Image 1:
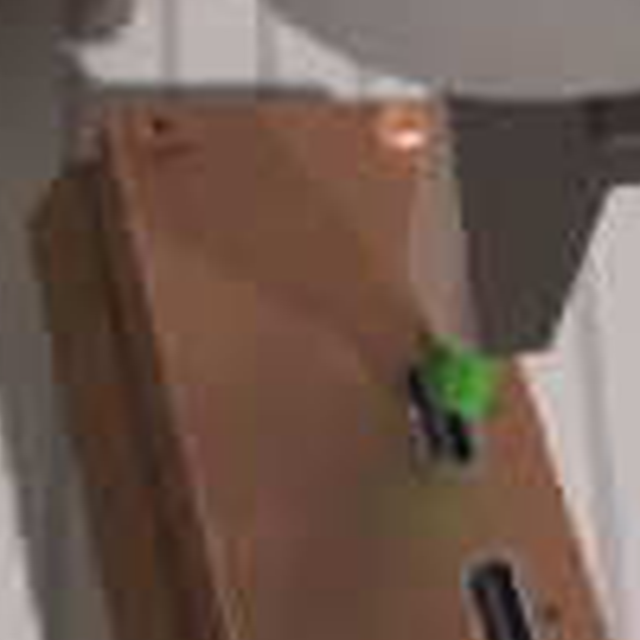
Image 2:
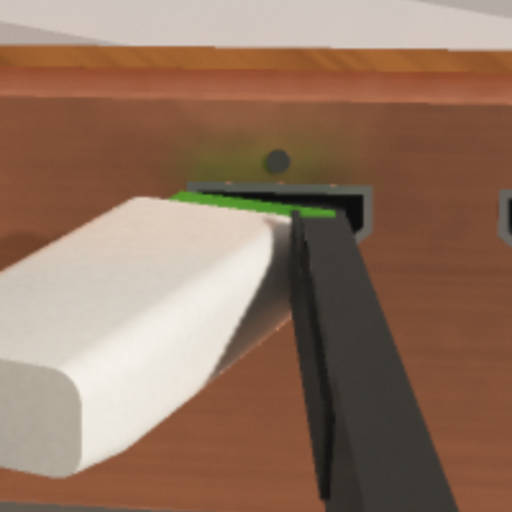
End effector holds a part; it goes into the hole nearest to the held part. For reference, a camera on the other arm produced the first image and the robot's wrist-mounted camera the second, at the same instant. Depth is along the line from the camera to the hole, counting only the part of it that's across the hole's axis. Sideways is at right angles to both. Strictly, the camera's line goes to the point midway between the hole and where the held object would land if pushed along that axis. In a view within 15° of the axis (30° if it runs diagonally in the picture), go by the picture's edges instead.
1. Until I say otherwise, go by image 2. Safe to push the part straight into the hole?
Not yet. Swing the part's rear end 14° right and 7° towards the camera, pivoting on its tip. Shift the part 1.4 mm right. Then guide it straight in.
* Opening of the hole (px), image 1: [439, 411]
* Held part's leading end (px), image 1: [447, 379]
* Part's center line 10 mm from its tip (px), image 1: [461, 299]
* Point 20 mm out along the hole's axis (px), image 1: [483, 285]
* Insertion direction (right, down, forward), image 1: [-0.17, 0.58, 0.80]
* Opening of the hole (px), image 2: [279, 219]
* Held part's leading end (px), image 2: [257, 225]
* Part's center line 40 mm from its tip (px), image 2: [27, 378]
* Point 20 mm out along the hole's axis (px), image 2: [247, 288]
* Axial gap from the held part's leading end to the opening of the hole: 3.5 mm
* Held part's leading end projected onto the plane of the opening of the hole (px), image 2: [262, 214]
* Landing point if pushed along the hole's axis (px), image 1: [440, 400]
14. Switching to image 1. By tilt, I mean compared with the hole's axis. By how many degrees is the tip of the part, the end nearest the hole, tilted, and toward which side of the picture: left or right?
8° to the right
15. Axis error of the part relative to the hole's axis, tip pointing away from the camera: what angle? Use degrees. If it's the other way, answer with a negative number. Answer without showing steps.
-13
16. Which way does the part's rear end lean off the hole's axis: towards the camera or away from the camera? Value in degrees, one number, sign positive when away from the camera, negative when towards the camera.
13
